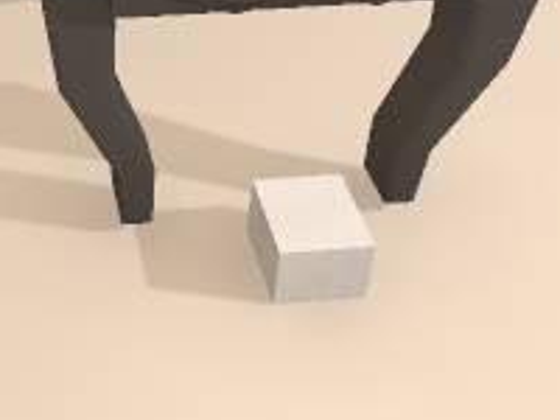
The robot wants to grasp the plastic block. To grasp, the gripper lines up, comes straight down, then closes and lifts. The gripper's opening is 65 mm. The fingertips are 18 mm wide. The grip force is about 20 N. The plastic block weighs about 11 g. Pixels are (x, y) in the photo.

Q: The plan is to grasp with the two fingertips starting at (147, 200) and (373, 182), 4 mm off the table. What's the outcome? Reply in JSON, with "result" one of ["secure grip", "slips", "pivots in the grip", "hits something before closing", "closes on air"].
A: {"result": "closes on air"}
